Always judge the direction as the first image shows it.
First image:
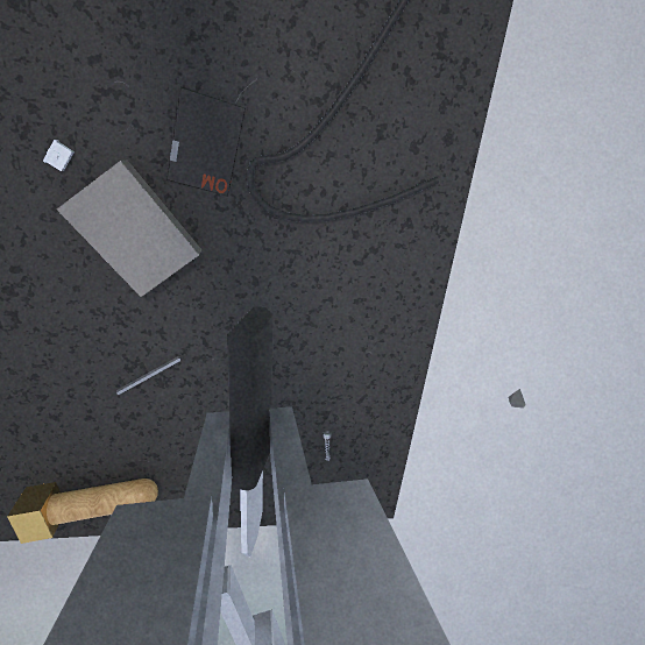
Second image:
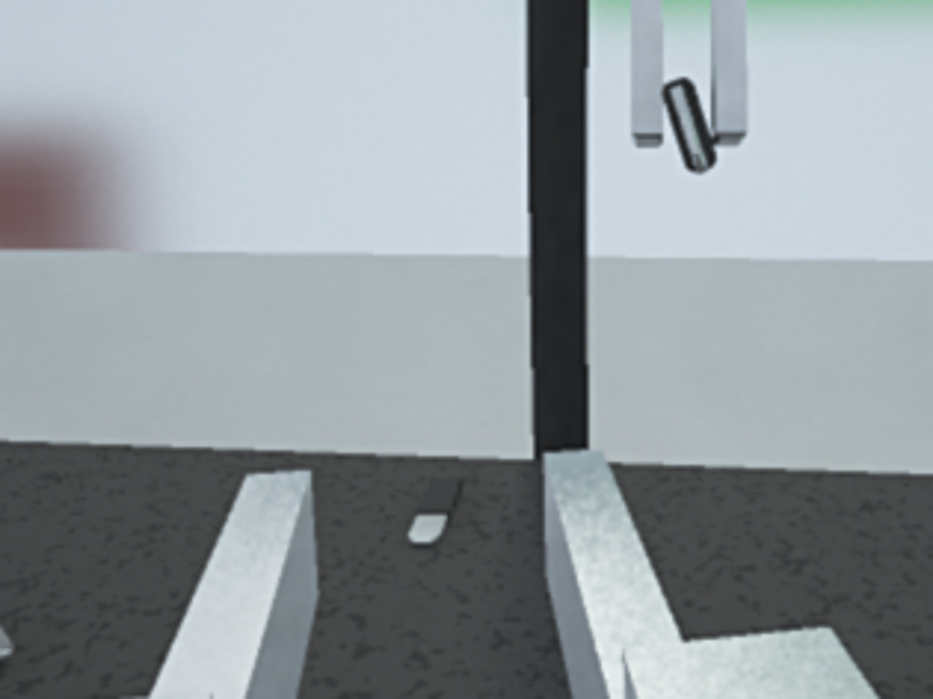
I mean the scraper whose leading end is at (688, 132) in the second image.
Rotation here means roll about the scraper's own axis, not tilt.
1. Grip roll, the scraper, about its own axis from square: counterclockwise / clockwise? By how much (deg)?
Clockwise, 18°

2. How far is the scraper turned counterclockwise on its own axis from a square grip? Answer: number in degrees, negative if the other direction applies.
-18
